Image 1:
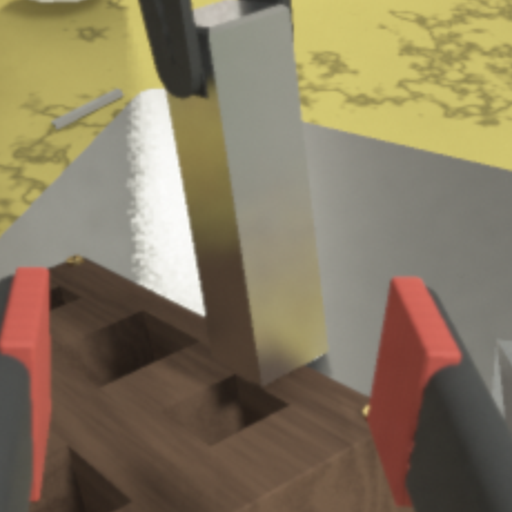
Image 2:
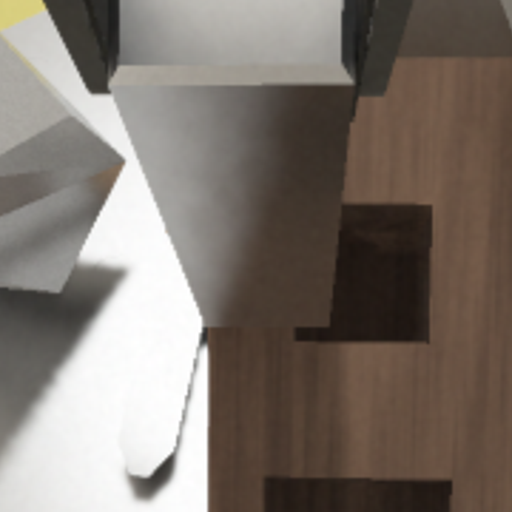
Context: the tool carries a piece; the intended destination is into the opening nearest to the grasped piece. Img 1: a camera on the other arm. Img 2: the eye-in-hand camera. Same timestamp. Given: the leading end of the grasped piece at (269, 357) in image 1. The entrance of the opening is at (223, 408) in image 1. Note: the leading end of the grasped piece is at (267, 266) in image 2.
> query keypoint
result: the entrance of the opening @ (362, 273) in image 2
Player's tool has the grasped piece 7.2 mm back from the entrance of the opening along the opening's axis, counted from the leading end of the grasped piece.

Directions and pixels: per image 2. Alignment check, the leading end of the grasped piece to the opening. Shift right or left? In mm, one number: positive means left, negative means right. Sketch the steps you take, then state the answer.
Tip at (267, 266), opening at (362, 273)
Gap along the axis ≈ 7.2 mm
Pushed straight in, it lands at (268, 276)
Its miss has a component of 93.4 px left
Scale that way ≈ 5.37 px/mm
Offset = 93.4 / 5.37 = 17.4 mm
=> -17.4
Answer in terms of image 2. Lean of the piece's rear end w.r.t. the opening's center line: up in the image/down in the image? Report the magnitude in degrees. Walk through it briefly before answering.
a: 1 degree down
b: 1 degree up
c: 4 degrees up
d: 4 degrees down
Tip at (267, 266)
50 mm back along its center line: (253, 150)
If it were straight, that would be at (249, 175)
The difference has a component of 25.2 px up in the image
At about 7.88 px/mm, that's 25.2 / 7.88 = 3.2 mm
Its rear end leans asin(3.2 / 50) = 4° that way, so its tip points down in the image
=> c
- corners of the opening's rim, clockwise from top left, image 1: (158, 411), (234, 373), (290, 404), (210, 446)
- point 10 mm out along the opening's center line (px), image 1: (216, 375)
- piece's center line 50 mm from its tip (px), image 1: (244, 184)
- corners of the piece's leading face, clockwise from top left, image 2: (212, 211), (322, 211), (322, 322), (211, 322)
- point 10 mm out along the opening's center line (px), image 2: (365, 260)
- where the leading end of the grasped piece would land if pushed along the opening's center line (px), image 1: (274, 380)
